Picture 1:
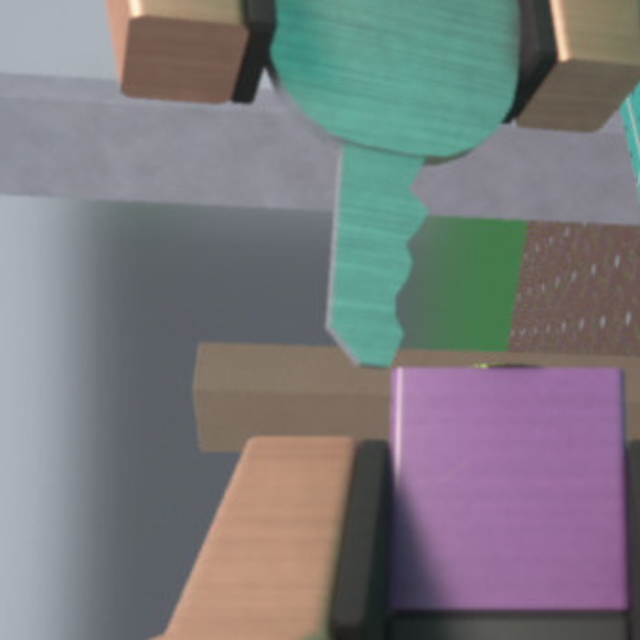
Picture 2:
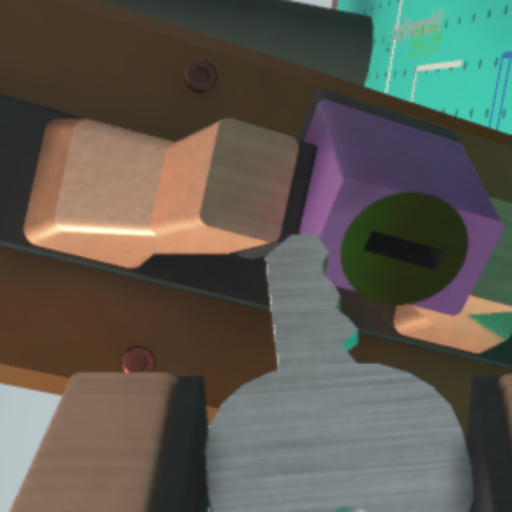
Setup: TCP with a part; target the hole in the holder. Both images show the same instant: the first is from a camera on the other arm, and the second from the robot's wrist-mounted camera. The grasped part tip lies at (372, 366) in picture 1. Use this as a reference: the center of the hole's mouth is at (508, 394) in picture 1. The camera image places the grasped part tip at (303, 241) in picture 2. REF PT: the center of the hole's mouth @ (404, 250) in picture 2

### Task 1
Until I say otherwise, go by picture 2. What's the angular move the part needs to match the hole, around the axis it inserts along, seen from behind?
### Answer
21 degrees clockwise
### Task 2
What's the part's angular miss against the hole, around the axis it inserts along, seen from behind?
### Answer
21 degrees counterclockwise
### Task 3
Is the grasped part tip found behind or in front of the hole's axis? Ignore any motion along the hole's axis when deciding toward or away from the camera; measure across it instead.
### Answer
in front
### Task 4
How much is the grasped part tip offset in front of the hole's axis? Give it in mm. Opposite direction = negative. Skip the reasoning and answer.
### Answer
6
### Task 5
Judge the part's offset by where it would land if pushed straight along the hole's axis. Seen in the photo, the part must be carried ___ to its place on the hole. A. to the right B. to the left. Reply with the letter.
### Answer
A
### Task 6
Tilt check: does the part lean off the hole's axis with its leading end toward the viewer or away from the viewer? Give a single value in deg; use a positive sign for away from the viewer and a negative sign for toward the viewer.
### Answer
-11
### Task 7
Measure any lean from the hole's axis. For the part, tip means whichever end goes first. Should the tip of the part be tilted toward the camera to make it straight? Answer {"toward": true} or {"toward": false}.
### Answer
{"toward": false}
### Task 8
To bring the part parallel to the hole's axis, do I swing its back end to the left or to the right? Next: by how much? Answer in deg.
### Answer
4° right
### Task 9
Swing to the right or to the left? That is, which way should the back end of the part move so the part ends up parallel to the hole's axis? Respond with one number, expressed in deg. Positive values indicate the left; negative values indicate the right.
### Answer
-4
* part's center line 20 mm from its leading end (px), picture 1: (387, 142)
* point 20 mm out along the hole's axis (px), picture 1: (508, 188)
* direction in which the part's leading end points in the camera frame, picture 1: [-0.06, 0.99, -0.09]
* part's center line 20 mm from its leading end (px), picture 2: (325, 384)
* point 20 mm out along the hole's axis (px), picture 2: (443, 357)
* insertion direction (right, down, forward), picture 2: [-0.16, -0.62, 0.77]
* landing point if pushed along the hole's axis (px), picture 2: (301, 230)
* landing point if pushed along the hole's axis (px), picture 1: (371, 390)
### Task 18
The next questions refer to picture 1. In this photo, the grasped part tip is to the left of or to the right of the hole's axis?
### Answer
left
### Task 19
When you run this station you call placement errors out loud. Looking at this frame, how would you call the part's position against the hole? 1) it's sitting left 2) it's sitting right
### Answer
1
